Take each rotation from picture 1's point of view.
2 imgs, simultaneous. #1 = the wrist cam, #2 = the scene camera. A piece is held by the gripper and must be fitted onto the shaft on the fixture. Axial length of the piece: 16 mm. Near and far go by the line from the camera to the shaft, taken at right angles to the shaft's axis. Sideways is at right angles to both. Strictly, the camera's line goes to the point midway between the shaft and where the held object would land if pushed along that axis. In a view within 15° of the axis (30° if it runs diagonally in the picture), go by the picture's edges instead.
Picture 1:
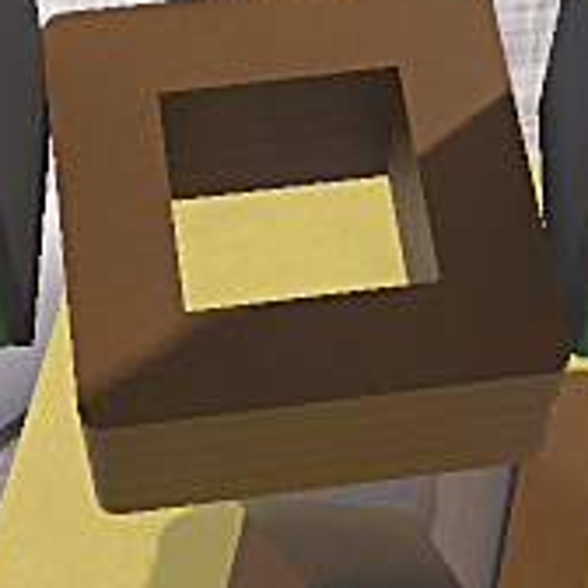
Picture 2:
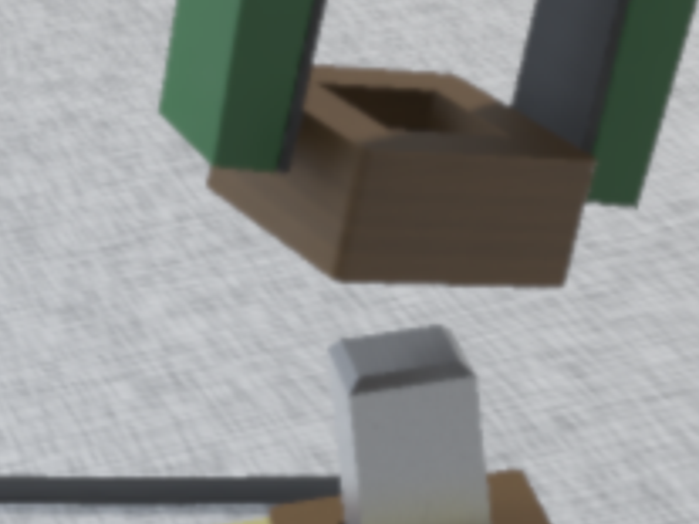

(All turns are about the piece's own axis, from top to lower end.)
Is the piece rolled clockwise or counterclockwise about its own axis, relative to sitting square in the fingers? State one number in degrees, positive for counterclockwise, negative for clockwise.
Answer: 9
